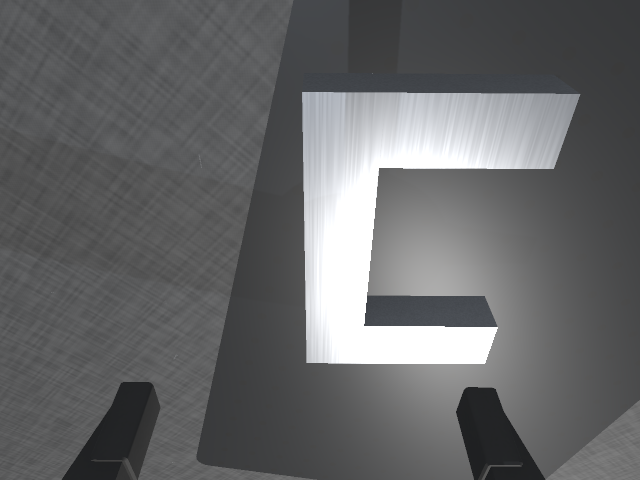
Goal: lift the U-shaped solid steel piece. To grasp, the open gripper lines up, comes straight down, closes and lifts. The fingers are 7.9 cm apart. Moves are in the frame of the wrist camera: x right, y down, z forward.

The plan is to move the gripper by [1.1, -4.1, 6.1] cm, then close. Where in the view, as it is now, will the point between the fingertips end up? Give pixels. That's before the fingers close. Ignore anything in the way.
[339, 241]

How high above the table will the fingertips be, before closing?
0.8 cm

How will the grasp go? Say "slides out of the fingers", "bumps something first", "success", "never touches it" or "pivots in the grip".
success

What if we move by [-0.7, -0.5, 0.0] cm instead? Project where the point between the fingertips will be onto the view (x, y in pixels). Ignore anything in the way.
[284, 378]

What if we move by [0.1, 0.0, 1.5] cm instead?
[315, 379]
